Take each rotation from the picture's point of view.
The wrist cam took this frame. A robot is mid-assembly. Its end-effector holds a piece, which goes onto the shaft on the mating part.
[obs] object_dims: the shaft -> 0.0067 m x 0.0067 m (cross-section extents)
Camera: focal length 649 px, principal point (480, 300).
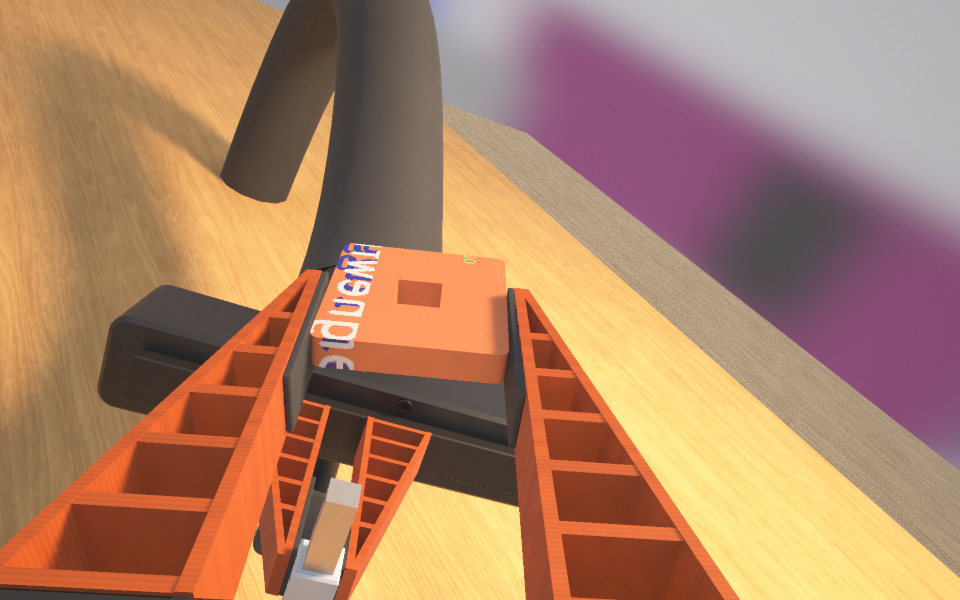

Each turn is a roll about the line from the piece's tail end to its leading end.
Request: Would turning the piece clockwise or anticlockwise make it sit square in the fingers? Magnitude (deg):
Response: anticlockwise, 1.4°
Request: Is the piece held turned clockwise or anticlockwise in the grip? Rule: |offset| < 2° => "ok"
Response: ok
